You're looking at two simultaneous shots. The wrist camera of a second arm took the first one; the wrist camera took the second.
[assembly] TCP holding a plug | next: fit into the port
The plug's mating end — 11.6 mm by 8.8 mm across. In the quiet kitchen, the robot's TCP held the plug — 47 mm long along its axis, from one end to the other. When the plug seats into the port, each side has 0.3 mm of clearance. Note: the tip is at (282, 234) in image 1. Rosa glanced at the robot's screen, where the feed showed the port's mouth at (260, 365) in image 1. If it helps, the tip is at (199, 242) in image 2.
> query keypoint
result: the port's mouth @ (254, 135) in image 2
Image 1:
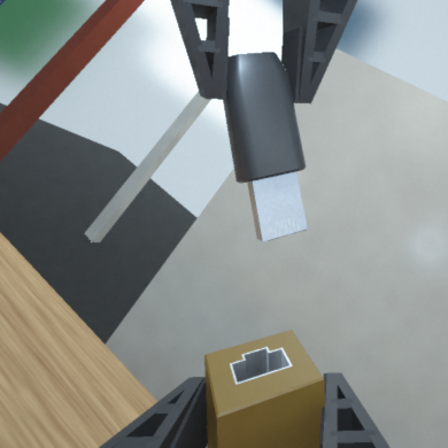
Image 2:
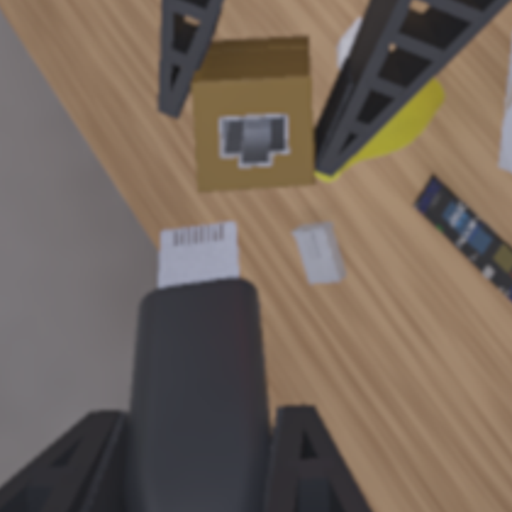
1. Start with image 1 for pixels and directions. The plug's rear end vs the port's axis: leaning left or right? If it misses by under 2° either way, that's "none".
left
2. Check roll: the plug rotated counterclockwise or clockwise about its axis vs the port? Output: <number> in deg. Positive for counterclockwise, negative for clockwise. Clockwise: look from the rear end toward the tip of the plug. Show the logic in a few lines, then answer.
Across its tip, its midline runs from (260, 241) to (303, 228)
Matched to the port, that would run from (260, 241) to (303, 228)
So it's rolled about 0°
So: 0
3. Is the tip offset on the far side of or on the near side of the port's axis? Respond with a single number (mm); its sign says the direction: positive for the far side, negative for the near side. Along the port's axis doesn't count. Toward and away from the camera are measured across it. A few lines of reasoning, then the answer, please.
Image 1: tip at (282, 234), port at (260, 365)
Image 2: tip at (199, 242), port at (254, 135)
Let g be the gap along the axis, d the offset away from image 1's camera, and s the offset to the right in image 1
s ≈ 6.4 mm
In image 1 it looks 26.9 mm out along the axis: 0.85 g + 0.52 d - 0.02 s = 26.9
In image 2 it looks 16.6 mm out along the axis: 0.44 g + 0.89 d - 0.1 s = 16.6
Solving: g = 28.6 mm, d = 5.2 mm
So: +5.2
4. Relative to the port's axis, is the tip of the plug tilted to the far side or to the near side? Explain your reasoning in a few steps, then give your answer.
If it were straight, the plug would be seen about 73° from end-on
It's seen about 80° from end-on
Its rear end leans 80 - 73 = 7° to the far side, so its tip points to the near side
So: near side
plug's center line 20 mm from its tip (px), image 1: (268, 157)
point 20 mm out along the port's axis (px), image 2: (248, 190)
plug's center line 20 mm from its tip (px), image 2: (200, 348)
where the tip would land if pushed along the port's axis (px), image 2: (216, 154)
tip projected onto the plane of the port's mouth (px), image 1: (286, 347)
